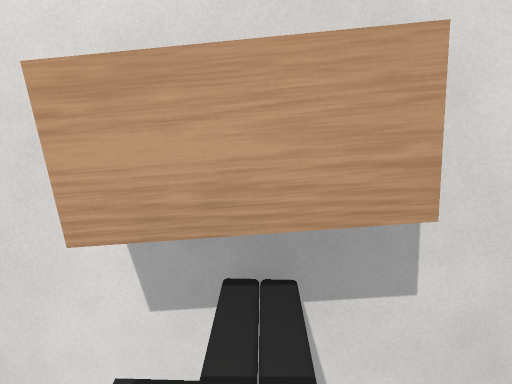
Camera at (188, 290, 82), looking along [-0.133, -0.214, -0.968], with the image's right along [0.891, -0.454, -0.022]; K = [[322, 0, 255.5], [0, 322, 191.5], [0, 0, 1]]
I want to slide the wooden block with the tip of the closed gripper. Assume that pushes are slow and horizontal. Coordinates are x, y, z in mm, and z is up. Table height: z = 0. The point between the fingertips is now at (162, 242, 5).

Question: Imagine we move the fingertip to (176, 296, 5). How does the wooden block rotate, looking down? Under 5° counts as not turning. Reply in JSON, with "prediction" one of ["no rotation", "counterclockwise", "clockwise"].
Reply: {"prediction": "clockwise"}
